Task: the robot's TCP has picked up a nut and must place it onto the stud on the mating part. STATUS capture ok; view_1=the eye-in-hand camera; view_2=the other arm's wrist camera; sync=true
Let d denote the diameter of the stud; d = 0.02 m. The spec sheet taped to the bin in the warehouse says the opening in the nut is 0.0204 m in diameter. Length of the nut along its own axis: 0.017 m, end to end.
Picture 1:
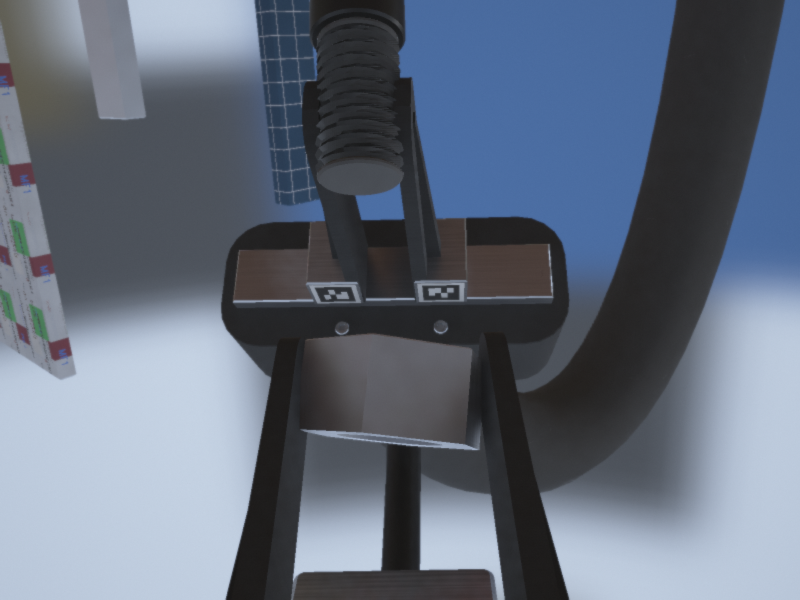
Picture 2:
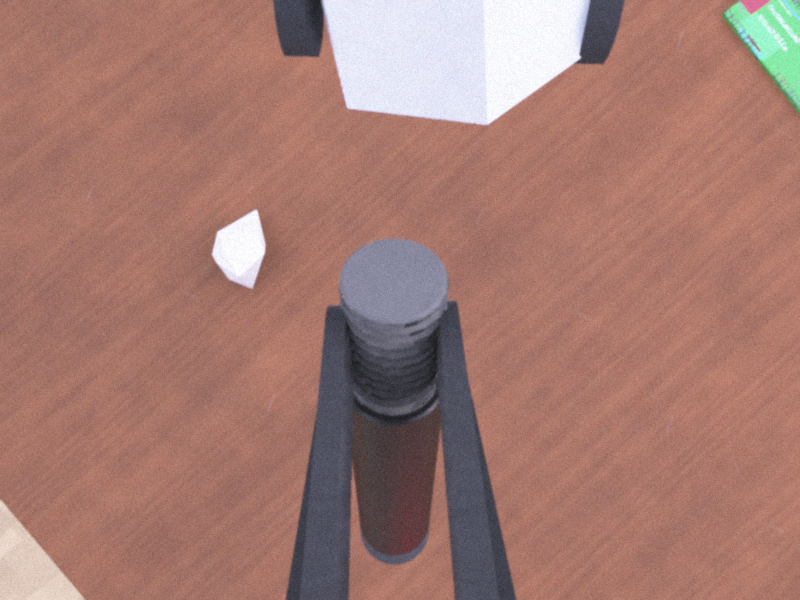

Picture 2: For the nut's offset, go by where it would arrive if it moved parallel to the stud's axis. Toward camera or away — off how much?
9.5 mm away from the camera.
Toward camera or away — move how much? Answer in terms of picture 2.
9.5 mm toward the camera.
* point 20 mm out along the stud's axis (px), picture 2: (393, 197)
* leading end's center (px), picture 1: (398, 352)
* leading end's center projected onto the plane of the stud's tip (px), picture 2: (436, 238)
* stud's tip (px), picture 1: (359, 180)
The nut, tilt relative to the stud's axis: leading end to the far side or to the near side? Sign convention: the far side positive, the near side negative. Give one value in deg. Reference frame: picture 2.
0
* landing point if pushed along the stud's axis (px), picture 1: (393, 161)
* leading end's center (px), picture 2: (450, 43)
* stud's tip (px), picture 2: (393, 277)
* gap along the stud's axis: 40.7 mm
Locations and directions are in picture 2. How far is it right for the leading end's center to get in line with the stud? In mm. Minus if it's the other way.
-7.6
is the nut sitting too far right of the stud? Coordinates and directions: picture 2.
yes
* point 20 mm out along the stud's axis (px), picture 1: (361, 266)
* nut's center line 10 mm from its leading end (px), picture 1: (393, 403)
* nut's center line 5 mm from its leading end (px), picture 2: (448, 9)
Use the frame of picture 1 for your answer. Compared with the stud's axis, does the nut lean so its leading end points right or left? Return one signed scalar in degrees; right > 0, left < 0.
+7
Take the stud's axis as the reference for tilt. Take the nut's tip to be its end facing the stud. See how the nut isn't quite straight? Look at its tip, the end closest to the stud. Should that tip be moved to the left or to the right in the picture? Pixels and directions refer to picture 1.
Left
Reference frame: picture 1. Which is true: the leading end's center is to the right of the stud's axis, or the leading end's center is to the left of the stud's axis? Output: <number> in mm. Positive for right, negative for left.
+7.3
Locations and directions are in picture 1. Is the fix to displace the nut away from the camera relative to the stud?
Yes
